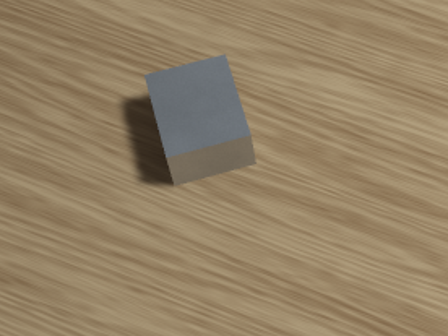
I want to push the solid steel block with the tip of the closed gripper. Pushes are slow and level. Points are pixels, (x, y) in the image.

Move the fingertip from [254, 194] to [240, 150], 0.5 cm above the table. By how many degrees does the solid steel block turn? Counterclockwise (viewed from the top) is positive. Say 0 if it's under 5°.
11
